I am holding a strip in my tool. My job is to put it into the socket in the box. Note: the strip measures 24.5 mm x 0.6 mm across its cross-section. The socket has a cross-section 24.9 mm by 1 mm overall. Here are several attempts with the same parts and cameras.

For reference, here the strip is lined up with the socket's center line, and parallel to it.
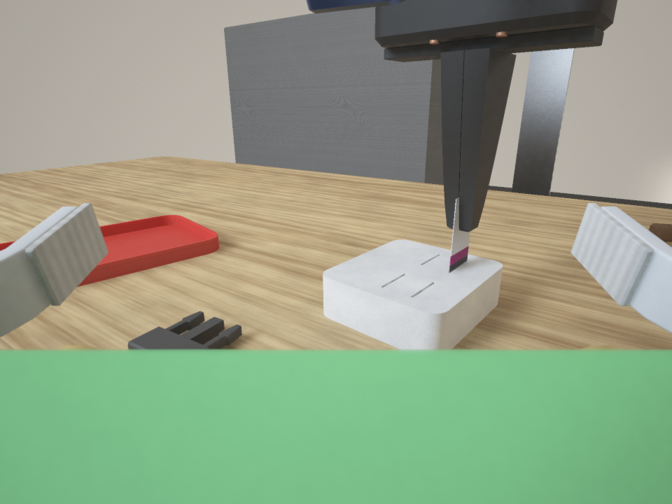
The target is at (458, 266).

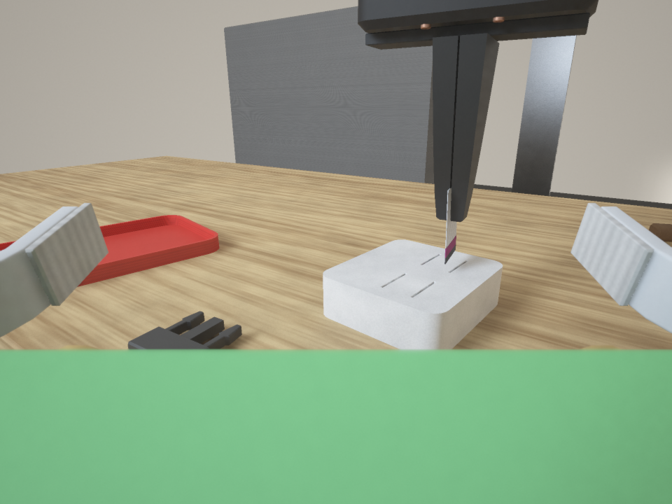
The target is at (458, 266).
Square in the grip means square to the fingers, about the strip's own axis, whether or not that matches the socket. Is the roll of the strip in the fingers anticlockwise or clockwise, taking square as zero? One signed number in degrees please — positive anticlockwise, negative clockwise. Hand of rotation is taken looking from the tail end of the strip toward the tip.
0
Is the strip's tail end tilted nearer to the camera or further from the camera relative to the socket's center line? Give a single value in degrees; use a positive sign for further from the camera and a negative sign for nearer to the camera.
-3
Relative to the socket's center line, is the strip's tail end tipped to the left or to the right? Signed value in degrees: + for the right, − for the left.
-2
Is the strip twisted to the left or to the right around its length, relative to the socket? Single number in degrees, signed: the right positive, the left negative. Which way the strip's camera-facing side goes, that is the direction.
12
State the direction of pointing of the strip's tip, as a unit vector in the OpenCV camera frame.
[0.06, 0.93, 0.36]

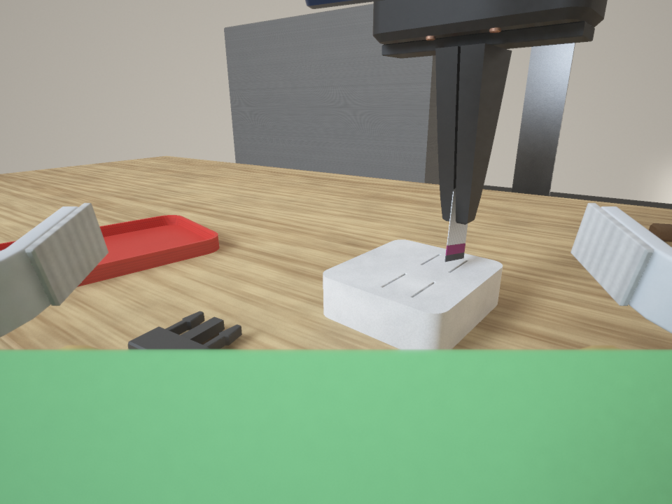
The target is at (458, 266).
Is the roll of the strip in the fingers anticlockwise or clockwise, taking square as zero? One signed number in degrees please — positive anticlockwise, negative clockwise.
-2
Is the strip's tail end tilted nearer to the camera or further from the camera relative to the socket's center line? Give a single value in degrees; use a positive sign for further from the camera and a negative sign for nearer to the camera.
11
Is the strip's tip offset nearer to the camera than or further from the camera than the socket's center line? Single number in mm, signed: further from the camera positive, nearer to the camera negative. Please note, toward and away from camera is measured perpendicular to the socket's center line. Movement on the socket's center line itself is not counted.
1.2
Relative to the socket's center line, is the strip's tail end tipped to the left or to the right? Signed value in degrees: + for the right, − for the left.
1
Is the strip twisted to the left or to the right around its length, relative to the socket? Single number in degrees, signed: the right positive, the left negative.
-2
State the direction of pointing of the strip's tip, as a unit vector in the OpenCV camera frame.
[-0.07, 0.99, 0.15]

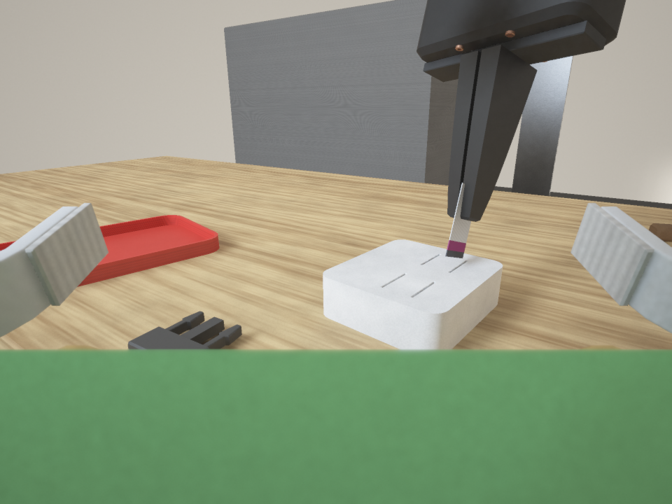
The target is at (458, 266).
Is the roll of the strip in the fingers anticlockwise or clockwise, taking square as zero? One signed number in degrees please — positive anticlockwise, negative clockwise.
15
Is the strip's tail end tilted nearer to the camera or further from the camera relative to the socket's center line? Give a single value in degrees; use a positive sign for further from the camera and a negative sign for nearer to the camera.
17
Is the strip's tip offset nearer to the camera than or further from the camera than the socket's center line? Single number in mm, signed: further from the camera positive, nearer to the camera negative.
1.2
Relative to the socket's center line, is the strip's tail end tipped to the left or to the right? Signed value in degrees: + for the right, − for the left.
7
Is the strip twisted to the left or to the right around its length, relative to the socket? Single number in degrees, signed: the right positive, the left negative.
-2
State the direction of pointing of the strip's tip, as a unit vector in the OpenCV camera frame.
[-0.20, 0.98, 0.08]

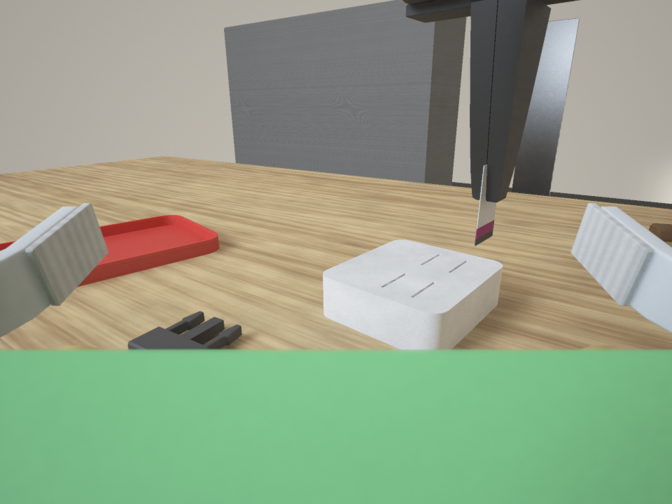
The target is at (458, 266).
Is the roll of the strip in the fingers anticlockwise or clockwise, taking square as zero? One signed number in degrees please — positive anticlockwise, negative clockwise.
-1
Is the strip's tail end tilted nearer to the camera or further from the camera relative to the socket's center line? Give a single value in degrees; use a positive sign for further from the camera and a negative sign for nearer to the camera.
0
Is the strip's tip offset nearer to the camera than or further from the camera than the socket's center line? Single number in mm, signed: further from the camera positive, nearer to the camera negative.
-6.5
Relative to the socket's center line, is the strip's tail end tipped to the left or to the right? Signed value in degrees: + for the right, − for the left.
0
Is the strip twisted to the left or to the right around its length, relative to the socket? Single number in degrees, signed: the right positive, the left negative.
-1
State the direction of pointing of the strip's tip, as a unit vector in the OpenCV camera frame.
[0.00, 0.94, 0.33]

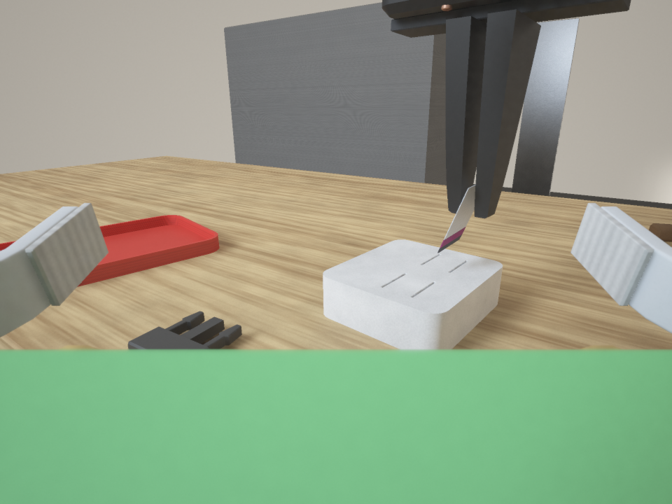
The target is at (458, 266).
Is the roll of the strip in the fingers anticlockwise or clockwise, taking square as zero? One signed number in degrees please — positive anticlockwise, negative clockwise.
-4
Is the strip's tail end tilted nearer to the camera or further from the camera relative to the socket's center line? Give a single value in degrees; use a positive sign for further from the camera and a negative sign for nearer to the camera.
-16
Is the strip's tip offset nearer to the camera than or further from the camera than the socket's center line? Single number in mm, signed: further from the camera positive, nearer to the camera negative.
-5.7
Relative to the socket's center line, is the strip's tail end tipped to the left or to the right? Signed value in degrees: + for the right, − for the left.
17
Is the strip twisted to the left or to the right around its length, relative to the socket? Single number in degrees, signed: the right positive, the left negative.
-3
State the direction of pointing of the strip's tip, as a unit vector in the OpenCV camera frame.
[-0.20, 0.76, 0.62]

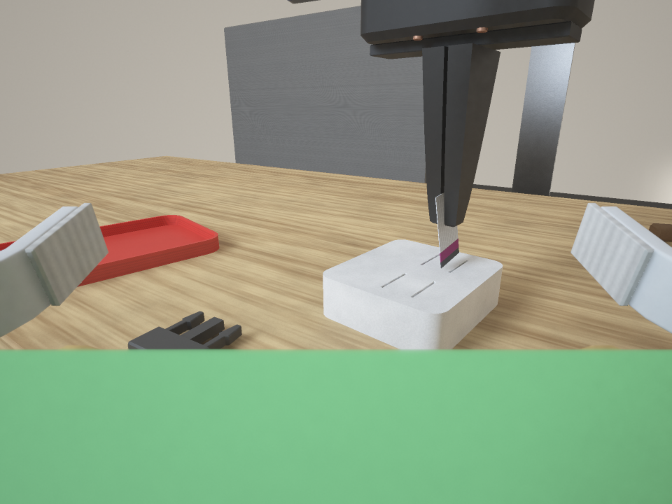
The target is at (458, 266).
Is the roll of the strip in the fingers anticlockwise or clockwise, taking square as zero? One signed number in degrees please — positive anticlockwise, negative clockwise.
1
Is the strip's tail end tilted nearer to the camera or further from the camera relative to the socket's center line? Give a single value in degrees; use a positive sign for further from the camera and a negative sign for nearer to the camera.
-4
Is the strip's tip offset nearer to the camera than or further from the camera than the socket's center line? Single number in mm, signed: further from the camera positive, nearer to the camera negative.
1.9
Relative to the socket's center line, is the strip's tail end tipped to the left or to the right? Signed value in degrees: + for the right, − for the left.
-8
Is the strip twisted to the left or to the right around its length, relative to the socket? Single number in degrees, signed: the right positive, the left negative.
0
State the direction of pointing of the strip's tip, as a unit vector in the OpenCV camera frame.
[0.16, 0.92, 0.36]

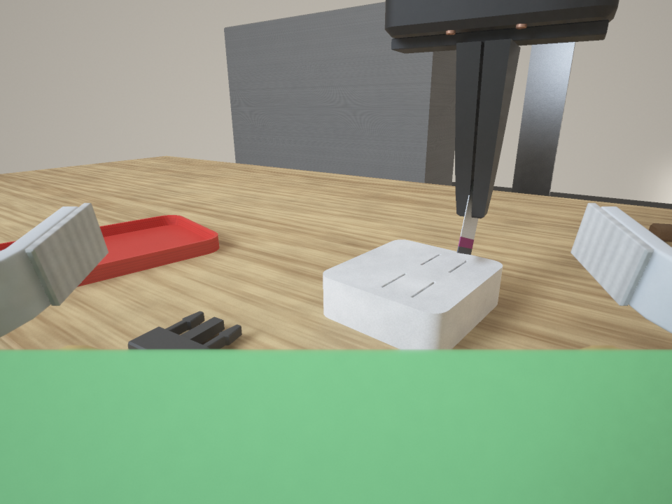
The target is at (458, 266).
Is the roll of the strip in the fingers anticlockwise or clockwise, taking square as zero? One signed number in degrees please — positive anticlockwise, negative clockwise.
-8
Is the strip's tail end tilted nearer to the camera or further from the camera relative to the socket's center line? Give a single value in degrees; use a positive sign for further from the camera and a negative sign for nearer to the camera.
19
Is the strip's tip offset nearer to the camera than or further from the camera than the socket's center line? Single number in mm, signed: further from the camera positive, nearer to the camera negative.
5.0
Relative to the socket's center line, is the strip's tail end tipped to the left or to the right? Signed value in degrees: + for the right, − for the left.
6
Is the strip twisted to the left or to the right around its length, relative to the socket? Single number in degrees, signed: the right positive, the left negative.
2
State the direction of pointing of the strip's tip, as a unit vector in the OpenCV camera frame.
[-0.19, 0.98, 0.05]
